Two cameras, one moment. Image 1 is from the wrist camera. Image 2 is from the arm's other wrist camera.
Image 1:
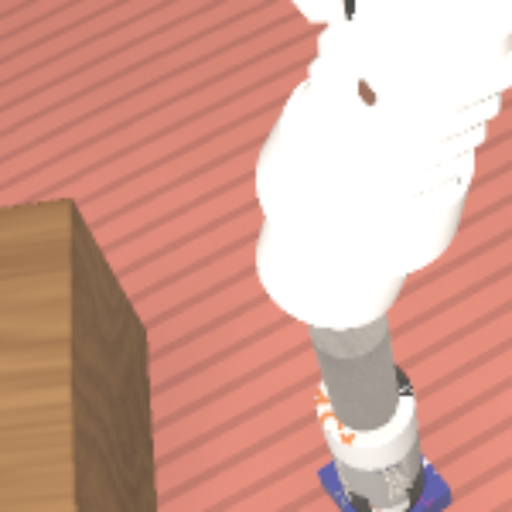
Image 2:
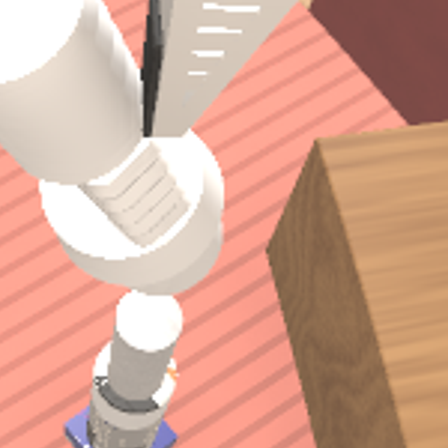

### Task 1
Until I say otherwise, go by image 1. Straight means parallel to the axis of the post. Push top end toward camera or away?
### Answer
toward
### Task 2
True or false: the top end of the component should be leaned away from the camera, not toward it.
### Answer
False
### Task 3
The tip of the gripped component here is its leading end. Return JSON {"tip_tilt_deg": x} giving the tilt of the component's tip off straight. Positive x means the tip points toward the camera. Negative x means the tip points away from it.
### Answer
{"tip_tilt_deg": 2}
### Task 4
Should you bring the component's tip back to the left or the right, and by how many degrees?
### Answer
The right, 19°
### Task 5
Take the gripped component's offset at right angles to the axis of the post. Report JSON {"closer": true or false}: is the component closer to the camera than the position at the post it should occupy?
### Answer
{"closer": true}
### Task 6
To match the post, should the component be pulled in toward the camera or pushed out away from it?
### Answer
Pushed out
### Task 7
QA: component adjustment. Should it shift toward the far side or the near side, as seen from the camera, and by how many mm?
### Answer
Far side, 5 mm
